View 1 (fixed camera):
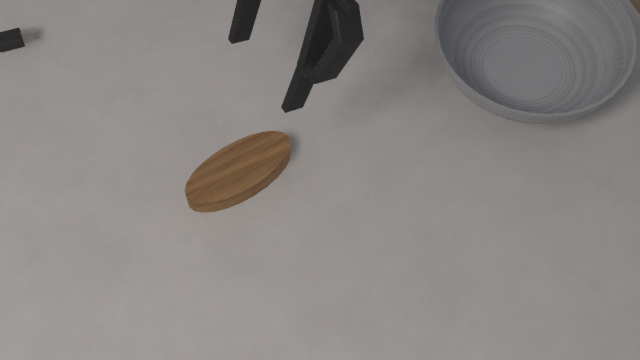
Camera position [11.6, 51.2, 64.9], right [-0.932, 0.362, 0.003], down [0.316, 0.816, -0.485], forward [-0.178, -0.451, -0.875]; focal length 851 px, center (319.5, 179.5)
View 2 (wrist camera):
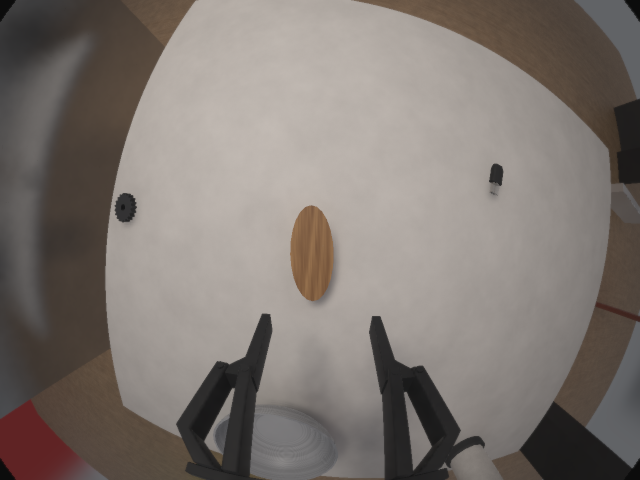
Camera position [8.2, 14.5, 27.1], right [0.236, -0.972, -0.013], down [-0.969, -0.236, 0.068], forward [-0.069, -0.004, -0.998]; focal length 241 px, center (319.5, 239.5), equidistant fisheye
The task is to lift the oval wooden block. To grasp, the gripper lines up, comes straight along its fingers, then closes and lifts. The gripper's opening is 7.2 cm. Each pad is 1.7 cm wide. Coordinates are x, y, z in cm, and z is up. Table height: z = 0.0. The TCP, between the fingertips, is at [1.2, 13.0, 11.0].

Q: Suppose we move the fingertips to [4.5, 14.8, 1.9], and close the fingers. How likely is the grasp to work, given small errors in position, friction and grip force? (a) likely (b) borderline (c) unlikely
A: b

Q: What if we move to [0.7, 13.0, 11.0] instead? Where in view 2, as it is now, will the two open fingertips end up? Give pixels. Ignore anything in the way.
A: [270, 328] and [368, 330]
